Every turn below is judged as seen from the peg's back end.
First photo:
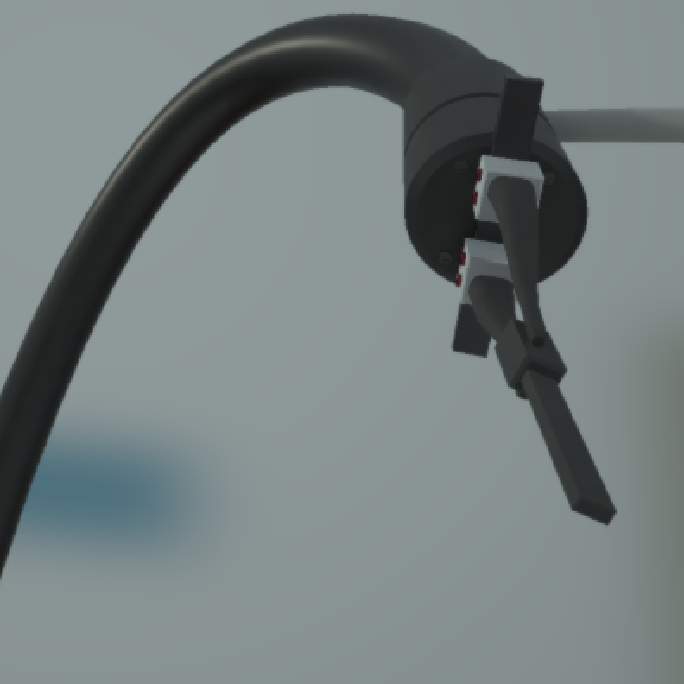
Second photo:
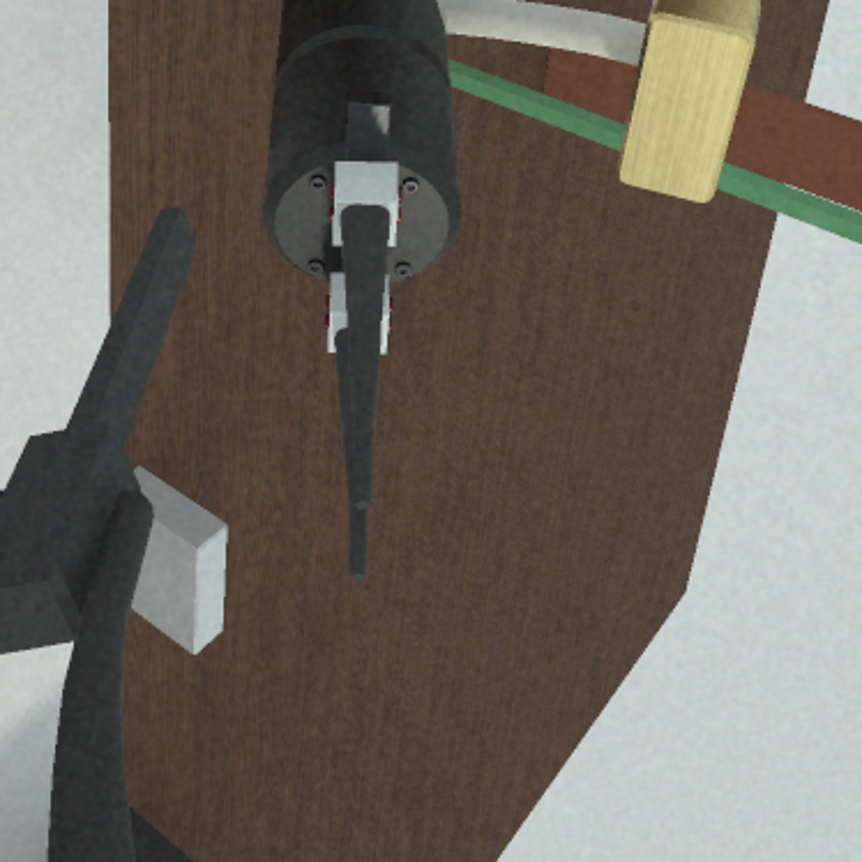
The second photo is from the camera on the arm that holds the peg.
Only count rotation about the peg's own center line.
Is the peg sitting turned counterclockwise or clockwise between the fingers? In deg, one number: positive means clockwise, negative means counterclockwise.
-16
